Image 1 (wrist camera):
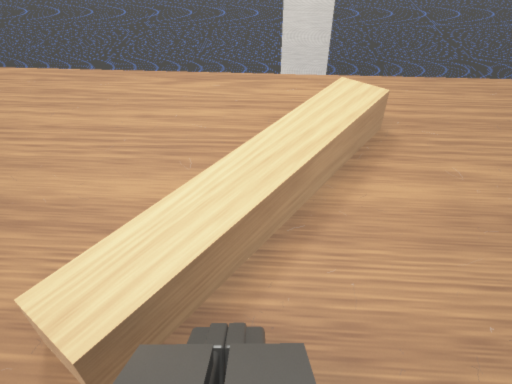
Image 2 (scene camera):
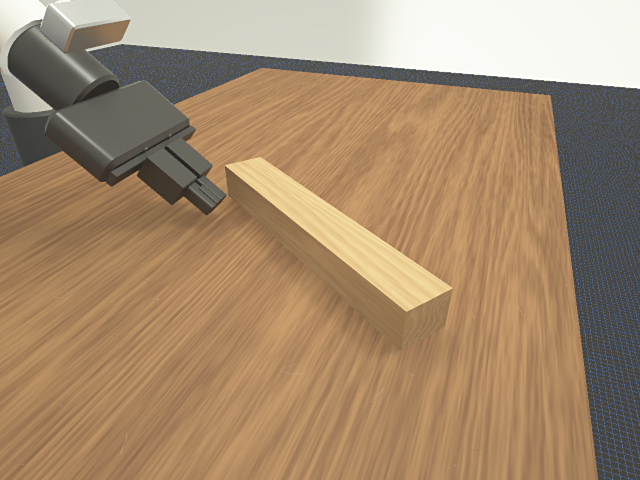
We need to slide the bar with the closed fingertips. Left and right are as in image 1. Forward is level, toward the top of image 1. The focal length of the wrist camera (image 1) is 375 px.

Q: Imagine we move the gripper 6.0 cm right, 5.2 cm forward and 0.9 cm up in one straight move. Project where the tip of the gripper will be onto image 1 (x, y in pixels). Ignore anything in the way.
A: [363, 226]

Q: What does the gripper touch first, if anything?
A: Nothing
